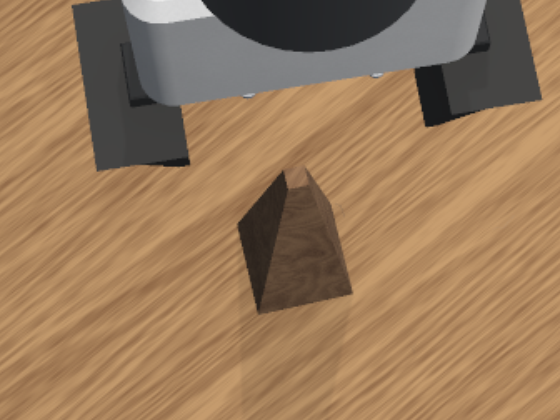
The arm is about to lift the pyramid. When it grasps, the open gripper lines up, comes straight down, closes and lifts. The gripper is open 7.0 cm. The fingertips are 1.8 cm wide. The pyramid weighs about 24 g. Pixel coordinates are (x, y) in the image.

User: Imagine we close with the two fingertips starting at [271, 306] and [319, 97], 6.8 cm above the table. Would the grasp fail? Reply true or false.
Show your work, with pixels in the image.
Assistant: Way in: clear.
The fingers overlap it by 1.6 cm from their tips.
Width at the pads: 1.5 cm
Once gripped, the pads press on it about 10° from head-on.
Weight: about 24 g
Center of mass: [295, 236], 0.0 cm horizontally from the middle of where it's gripped
The pads can hold that.
Answer: false
